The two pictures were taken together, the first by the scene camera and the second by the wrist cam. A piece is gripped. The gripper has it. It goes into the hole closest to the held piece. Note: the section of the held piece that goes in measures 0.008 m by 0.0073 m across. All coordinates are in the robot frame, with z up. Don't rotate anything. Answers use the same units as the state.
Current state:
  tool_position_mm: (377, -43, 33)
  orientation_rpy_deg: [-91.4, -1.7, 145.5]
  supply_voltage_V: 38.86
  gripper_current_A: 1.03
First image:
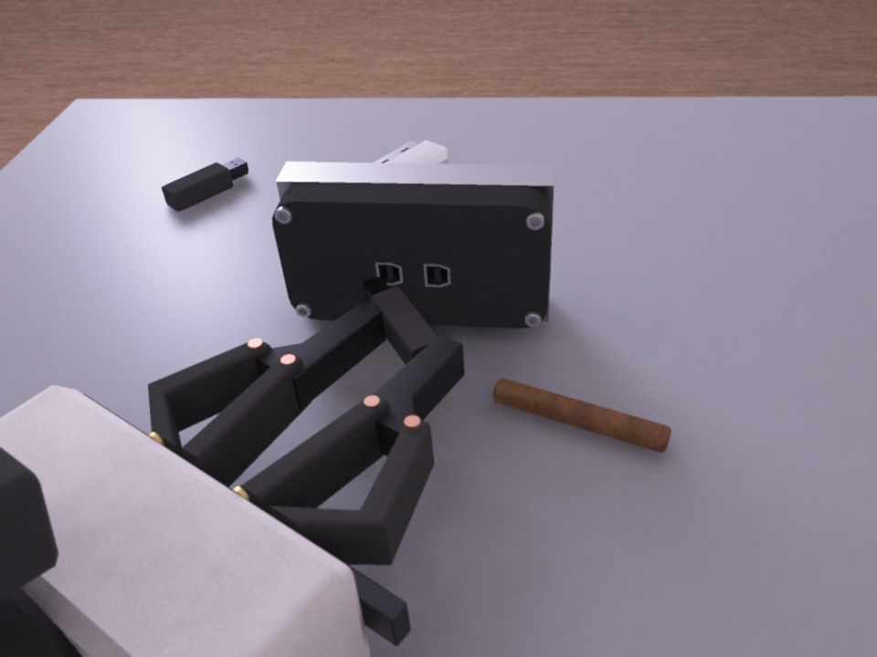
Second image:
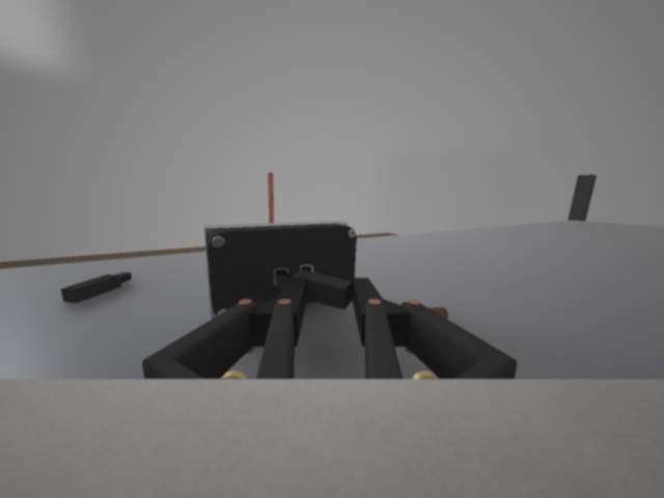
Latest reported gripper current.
1.03 A
